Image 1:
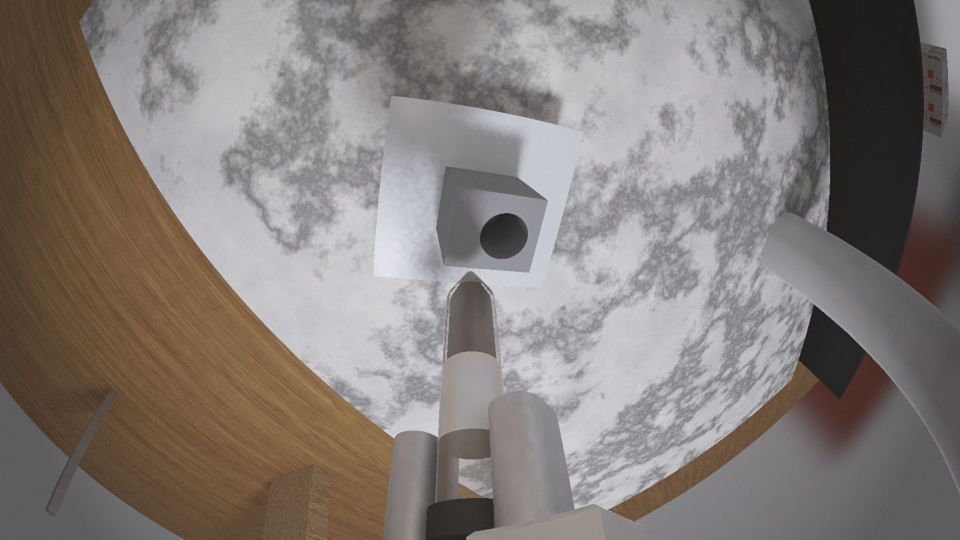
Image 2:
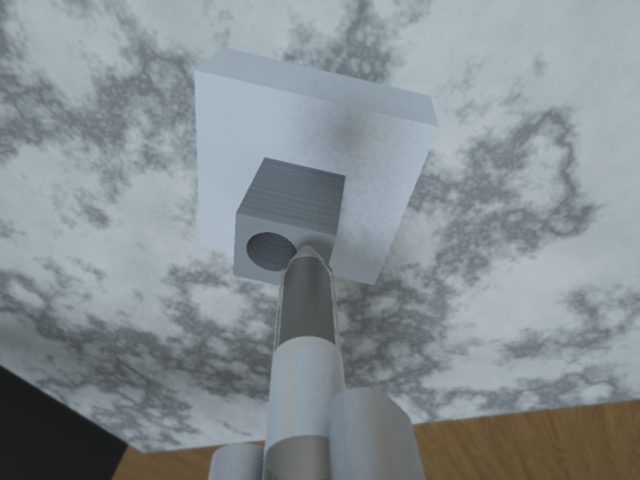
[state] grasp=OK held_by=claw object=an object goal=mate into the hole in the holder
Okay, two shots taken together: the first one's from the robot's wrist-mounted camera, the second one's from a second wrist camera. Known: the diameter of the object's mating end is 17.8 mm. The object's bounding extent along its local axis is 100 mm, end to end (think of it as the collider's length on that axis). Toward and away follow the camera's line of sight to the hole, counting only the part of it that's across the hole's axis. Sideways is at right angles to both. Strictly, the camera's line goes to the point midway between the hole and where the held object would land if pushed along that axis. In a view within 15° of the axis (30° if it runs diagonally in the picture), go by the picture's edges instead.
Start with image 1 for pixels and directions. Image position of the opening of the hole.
[504, 236]

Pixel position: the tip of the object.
[470, 275]

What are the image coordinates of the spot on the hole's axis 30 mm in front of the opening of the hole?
[525, 268]

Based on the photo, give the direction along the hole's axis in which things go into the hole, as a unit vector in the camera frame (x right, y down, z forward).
[-0.19, -0.45, 0.87]

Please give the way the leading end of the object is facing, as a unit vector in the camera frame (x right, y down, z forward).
[-0.03, -0.55, 0.84]

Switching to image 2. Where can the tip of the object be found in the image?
[306, 250]

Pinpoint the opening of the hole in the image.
[271, 252]

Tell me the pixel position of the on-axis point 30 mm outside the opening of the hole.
[252, 309]

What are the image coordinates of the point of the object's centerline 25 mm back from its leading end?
[307, 296]

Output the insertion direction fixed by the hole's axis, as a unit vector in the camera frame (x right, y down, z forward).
[0.13, -0.63, 0.76]

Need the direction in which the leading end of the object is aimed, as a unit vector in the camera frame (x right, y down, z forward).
[-0.03, -0.55, 0.84]

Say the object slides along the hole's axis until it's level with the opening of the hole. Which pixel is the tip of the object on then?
[311, 233]

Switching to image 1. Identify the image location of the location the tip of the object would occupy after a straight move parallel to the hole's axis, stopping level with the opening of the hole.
[466, 264]

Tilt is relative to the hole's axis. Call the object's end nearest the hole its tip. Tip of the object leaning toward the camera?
Yes

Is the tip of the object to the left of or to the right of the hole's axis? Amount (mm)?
Left, 19.8 mm

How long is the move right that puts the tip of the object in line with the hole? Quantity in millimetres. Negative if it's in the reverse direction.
+19.8

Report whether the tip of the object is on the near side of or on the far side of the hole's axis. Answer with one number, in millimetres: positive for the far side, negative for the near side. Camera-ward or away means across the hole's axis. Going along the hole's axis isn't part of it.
+4.0
